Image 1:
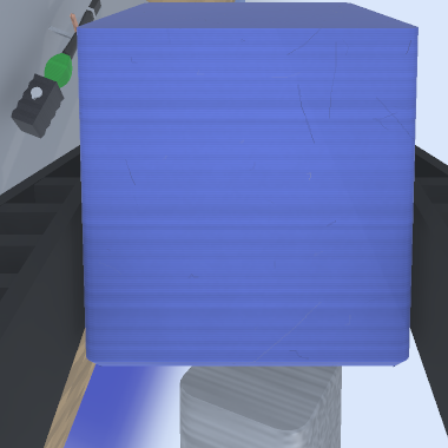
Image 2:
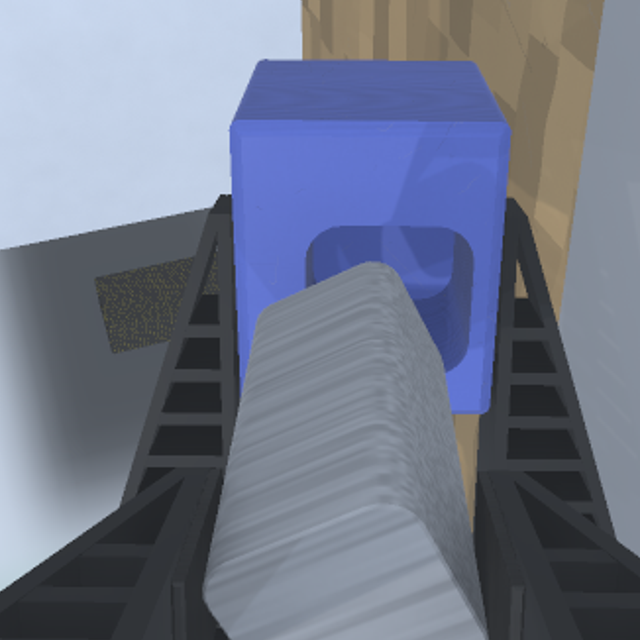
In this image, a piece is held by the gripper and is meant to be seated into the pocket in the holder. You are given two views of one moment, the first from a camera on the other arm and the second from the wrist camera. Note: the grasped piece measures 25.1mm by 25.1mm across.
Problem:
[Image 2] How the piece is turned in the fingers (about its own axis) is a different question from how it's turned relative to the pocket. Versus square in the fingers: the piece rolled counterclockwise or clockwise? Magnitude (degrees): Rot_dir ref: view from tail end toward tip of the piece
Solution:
26.9 degrees counterclockwise

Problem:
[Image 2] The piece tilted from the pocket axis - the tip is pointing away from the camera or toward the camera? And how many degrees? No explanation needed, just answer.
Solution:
0.0 degrees

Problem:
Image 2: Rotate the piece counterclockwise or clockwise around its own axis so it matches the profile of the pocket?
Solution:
Clockwise

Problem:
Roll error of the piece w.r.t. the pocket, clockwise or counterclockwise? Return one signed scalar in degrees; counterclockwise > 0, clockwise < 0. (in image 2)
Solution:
26.9

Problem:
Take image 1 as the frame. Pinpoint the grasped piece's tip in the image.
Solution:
(263, 368)

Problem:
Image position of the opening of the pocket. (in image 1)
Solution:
(227, 285)

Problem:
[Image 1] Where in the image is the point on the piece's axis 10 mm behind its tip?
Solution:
(263, 417)

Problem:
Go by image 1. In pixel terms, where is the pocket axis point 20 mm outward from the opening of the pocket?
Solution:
(227, 386)

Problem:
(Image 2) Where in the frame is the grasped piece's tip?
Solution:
(350, 346)

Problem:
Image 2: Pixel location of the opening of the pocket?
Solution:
(388, 303)

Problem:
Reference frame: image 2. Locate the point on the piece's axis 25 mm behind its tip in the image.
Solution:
(349, 431)

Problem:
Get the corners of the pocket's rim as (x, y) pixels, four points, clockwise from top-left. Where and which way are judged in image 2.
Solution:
(304, 225), (476, 226), (466, 376), (306, 374)

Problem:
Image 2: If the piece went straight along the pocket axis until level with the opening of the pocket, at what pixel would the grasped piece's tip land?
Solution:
(350, 302)

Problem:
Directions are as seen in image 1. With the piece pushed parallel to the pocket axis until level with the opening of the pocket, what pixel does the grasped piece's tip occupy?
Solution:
(263, 284)

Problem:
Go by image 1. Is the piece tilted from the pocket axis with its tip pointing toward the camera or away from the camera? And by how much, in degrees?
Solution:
0.0 degrees
